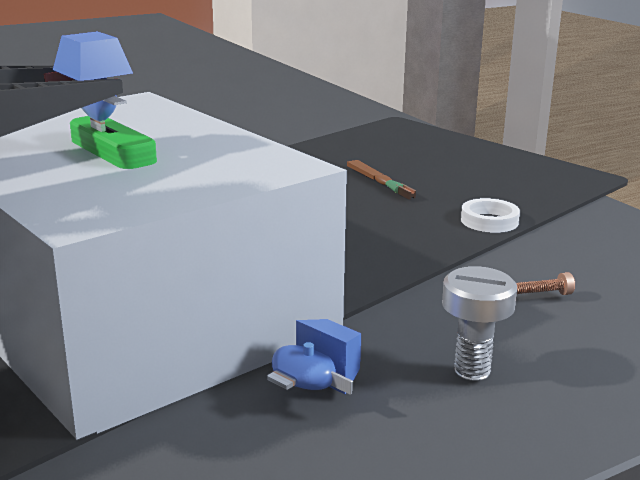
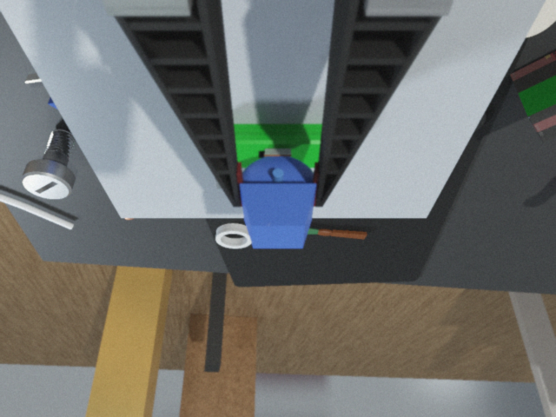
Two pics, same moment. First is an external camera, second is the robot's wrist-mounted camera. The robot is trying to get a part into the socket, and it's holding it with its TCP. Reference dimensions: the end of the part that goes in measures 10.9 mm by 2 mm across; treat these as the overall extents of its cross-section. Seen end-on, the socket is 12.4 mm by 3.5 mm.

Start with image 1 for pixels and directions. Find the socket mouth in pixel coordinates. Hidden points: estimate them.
(106, 129)
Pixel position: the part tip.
(98, 128)
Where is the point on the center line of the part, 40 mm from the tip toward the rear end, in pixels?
(89, 40)
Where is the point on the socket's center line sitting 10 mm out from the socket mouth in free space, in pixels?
(105, 108)
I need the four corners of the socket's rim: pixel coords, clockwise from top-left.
(97, 126), (104, 125), (116, 131), (109, 133)
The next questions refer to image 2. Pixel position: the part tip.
(278, 149)
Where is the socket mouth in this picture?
(274, 154)
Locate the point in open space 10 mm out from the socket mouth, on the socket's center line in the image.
(274, 173)
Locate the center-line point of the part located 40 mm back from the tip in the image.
(278, 233)
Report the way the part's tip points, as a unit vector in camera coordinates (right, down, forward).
[0.00, -0.84, 0.54]
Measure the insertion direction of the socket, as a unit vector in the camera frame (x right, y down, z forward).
[0.00, -0.84, 0.54]
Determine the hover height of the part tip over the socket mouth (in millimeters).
0.5 mm
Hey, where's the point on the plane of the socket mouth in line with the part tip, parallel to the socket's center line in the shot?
(278, 148)
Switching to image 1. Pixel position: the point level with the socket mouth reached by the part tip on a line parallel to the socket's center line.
(98, 130)
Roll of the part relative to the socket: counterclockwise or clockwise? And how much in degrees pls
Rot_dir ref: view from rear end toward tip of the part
0 degrees
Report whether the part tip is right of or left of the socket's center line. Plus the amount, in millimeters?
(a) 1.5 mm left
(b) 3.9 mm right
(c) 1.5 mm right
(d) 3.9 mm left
d
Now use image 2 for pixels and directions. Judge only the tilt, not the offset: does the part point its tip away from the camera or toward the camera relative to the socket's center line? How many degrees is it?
0 degrees
